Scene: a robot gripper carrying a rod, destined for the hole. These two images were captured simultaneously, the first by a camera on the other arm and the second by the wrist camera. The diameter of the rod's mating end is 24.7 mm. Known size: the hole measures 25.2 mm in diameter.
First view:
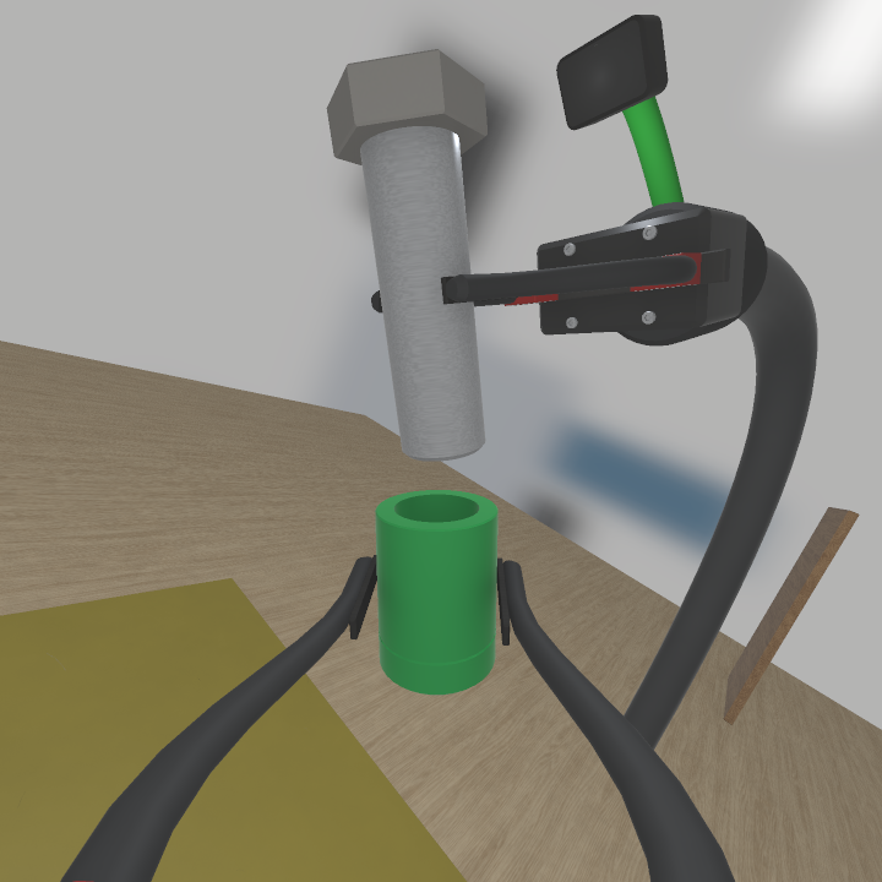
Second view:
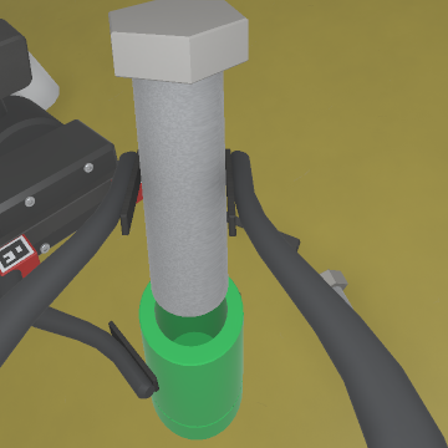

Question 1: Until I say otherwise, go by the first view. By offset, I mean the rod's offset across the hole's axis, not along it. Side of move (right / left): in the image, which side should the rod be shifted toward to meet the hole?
Left
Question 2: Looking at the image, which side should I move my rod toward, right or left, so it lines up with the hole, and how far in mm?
Left, 2 mm
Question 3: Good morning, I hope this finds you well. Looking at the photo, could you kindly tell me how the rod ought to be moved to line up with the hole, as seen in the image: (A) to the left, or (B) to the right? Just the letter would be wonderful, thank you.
A
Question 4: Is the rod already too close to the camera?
No
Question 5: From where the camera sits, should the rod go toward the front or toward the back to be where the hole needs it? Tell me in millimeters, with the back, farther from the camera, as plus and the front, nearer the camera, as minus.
-3 mm
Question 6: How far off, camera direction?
3 mm too far from the camera.
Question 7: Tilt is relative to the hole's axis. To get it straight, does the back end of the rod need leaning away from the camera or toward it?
Away from the camera
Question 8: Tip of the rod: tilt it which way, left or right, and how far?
6° to the left
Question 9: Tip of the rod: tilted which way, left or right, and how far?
6° to the right
